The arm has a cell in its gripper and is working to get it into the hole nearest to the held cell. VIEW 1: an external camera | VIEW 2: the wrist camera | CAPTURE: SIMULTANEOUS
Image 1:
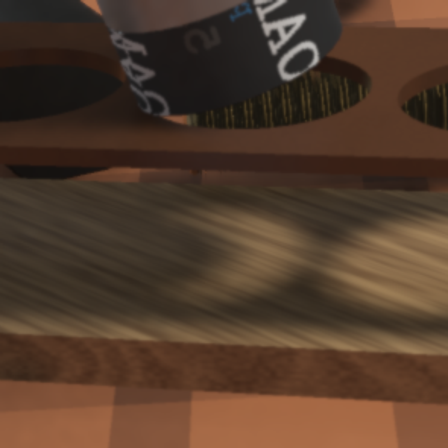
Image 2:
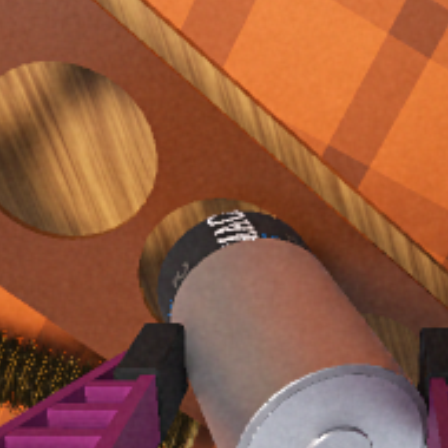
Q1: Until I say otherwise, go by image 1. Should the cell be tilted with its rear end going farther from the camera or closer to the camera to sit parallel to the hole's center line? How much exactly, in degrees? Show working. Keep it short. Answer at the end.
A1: If it were straight, the cell would be seen about 71° from end-on
It's seen about 71° from end-on
Its rear end leans 71 - 71 = 0°
Answer: 0°
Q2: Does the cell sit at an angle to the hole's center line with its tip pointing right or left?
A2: right
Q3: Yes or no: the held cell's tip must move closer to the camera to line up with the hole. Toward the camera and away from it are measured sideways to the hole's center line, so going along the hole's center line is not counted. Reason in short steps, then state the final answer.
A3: Image 1: tip at (239, 65), hole at (258, 88)
Image 2: tip at (237, 284), hole at (223, 278)
Let g be the gap along the axis, d the offset away from image 1's camera, and s the offset to the right in image 1
s ≈ -2.5 mm
In image 1 it looks 3.7 mm out along the axis: 0.94 g + 0.33 d = 3.7
In image 2 it looks 1.0 mm out along the axis: 0.35 g + 0.88 d - 0.33 s = 1.0
Solving: g = 4.5 mm, d = -1.6 mm
Answer: no
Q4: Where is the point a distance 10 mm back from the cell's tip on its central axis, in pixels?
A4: (217, 4)
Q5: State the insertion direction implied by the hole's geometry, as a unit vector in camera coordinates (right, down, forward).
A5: [0.06, 0.87, 0.48]
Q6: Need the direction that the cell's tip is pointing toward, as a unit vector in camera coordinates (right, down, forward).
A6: [0.34, 0.81, 0.48]
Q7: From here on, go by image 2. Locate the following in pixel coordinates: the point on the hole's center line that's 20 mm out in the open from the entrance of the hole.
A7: (221, 314)
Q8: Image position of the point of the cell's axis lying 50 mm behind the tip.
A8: (314, 416)
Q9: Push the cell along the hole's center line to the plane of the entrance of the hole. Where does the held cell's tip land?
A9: (237, 276)
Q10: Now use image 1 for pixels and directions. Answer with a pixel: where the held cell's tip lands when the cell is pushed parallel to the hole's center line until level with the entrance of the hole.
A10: (241, 93)
